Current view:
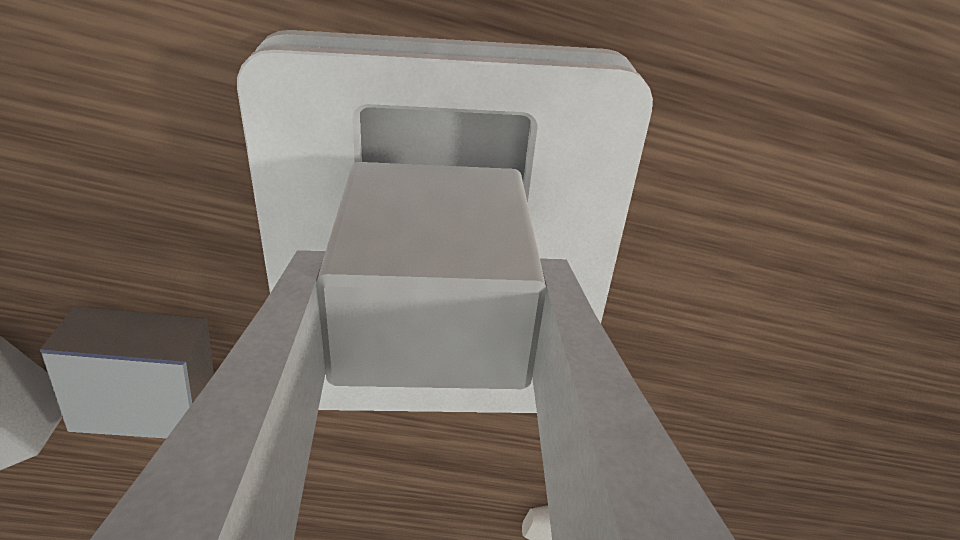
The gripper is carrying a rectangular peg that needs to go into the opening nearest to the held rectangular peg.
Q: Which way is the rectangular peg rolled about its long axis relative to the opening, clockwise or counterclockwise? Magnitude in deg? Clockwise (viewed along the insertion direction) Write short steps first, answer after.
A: Across its leading end, its midline runs from (359, 209) to (509, 215)
Matched to the opening, that would run from (359, 209) to (509, 215)
So it's rolled about 0°
So: 0°
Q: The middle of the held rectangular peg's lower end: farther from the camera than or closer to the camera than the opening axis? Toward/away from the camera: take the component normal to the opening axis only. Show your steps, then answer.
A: Leading end at (435, 212), opening at (444, 167)
Gap along the axis ≈ 5.6 mm
Pushed straight in, it lands at (435, 198)
Its miss has a component of 31.0 px farther from the camera
Scale that way ≈ 4.44 px/mm
Offset = 31.0 / 4.44 = 7.0 mm
So: farther
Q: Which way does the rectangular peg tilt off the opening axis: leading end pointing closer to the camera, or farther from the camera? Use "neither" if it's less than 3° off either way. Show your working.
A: If it were straight, the rectangular peg would be seen about 30° from end-on
It's seen about 29° from end-on
Its back end leans 30 - 29 = 1° closer to the camera, so its leading end points farther from the camera
So: neither
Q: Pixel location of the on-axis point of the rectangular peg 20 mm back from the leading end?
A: (433, 270)
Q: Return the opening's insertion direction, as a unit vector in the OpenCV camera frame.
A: [-0.04, -0.58, 0.81]
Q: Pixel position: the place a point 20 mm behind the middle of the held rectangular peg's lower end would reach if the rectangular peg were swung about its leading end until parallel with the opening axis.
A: (433, 271)
